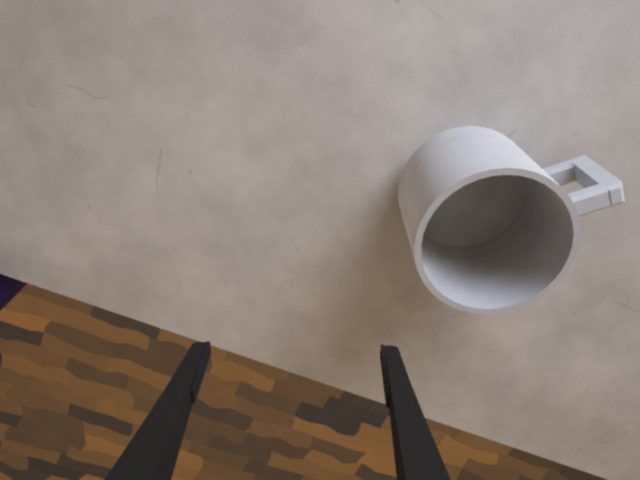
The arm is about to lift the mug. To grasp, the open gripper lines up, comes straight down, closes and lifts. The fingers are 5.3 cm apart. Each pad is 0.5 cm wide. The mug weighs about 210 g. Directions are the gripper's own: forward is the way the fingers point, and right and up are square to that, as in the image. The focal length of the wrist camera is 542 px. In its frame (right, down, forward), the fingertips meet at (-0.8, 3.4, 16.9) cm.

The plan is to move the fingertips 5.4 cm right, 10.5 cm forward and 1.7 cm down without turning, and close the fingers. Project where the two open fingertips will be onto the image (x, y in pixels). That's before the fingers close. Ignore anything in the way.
(363, 246) and (470, 248)

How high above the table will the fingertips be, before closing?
8.5 cm

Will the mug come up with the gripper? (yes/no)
no

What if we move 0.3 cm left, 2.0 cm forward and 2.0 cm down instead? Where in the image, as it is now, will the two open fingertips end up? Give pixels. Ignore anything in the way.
(218, 358) and (364, 361)

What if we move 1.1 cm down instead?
(213, 375) and (378, 378)

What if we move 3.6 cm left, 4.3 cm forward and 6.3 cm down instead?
(159, 401) and (280, 404)

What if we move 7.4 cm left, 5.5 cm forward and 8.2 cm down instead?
(92, 412) and (203, 415)
